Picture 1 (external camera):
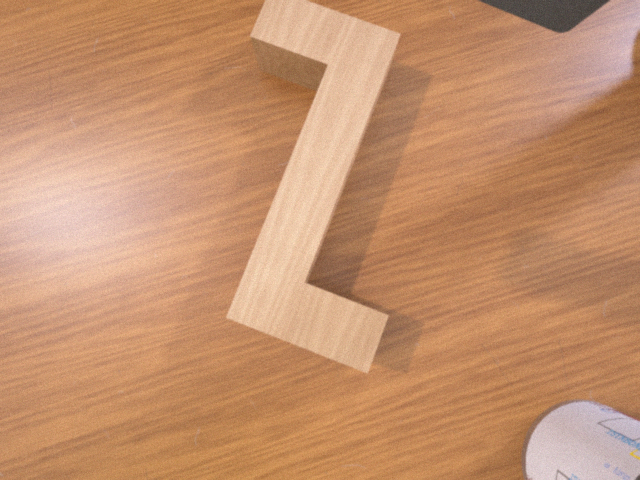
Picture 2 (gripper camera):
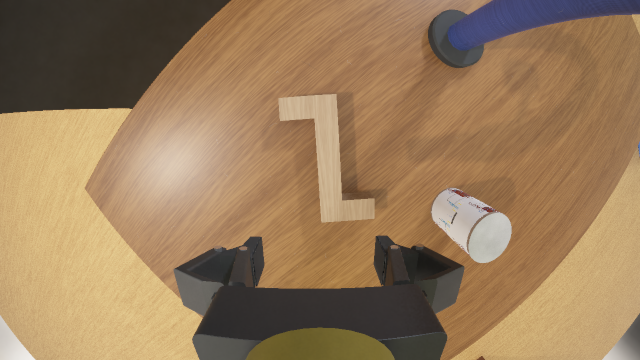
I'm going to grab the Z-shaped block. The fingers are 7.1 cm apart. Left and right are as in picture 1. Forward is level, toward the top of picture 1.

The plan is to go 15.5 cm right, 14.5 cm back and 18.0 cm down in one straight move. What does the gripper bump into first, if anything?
The can
